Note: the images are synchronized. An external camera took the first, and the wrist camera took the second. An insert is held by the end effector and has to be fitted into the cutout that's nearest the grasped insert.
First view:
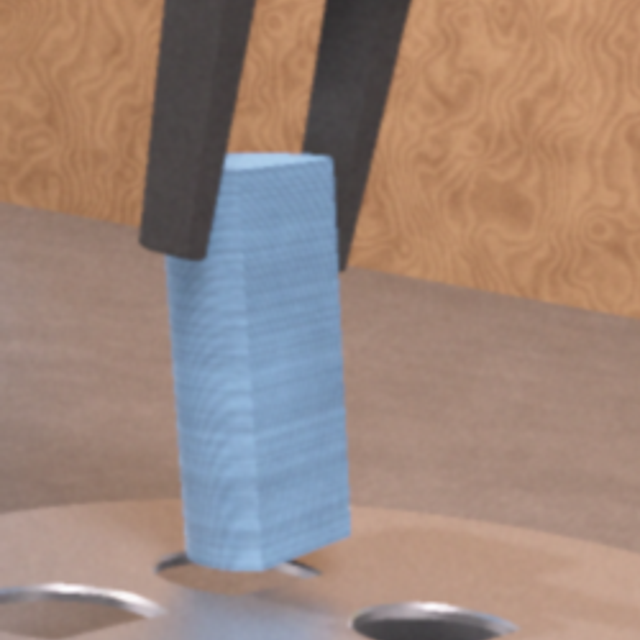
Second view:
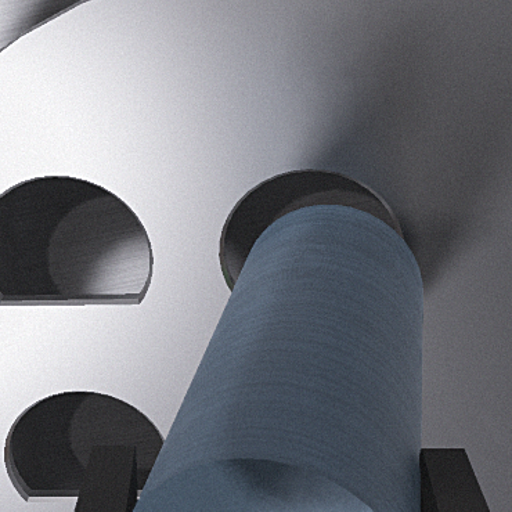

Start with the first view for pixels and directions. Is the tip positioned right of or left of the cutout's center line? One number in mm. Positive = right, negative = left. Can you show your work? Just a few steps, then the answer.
Tip at (271, 546), cutout at (240, 572)
Gap along the axis ≈ 7.5 mm
Pushed straight in, it lands at (268, 574)
Its miss has a component of 27.8 px right
Scale that way ≈ 4.11 px/mm
Offset = 27.8 / 4.11 = 6.8 mm
Answer: 6.8
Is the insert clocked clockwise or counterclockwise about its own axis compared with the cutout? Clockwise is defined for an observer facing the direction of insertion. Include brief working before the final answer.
Across its tip, its midline runs from (222, 537) to (322, 555)
Matched to the cutout, that would run from (219, 538) to (324, 554)
So it's rolled about 3° clockwise
Answer: clockwise
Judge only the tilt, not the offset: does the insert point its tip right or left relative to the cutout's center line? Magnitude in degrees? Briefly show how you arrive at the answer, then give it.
Tip at (271, 546)
50 mm back along its center line: (259, 352)
If it were straight, that would be at (294, 352)
The difference has a component of 34.8 px left
At about 4.2 px/mm, that's 34.8 / 4.2 = 8.3 mm
Its rear end leans asin(8.3 / 50) = 10° that way, so its tip points right
Answer: 10° right
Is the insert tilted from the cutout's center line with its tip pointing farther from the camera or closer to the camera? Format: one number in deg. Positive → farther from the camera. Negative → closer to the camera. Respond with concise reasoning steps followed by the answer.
If it were straight, the insert would be seen about 76° from end-on
It's seen about 73° from end-on
Its rear end leans 76 - 73 = 3° closer to the camera, so its tip points farther from the camera
Answer: 3
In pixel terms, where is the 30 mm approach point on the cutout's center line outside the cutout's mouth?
(253, 457)
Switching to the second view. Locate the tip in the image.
(331, 289)
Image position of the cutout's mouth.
(311, 254)
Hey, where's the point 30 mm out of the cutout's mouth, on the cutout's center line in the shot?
(314, 325)
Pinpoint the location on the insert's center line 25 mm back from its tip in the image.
(320, 341)
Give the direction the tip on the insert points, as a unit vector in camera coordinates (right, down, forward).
[0.20, -0.22, 0.96]
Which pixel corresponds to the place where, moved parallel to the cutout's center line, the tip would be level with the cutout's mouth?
(330, 273)
